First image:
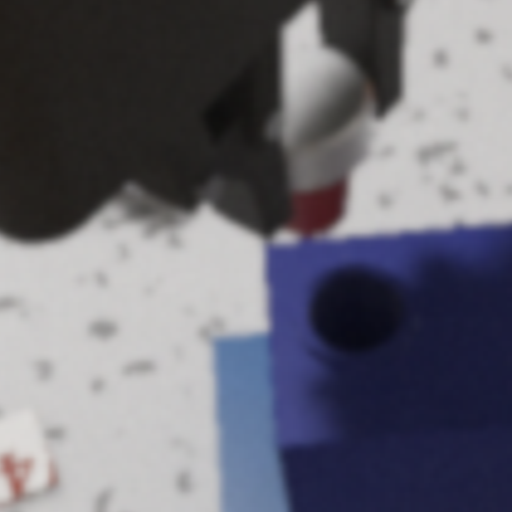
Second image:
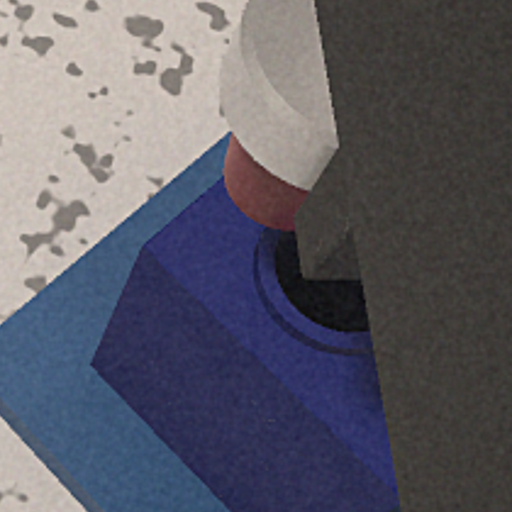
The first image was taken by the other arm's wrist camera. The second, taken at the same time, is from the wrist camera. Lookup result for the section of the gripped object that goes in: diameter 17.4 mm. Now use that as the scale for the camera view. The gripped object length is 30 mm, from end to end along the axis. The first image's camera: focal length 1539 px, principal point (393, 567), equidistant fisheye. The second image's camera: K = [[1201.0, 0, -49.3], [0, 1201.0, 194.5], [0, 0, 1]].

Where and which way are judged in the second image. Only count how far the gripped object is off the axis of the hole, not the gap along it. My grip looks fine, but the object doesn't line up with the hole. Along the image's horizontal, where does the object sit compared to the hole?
To the left of it.
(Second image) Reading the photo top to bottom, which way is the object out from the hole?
Toward the top
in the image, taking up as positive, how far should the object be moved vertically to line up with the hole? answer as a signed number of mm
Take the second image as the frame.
-4.5 mm
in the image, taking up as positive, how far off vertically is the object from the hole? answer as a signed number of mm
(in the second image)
+4.5 mm
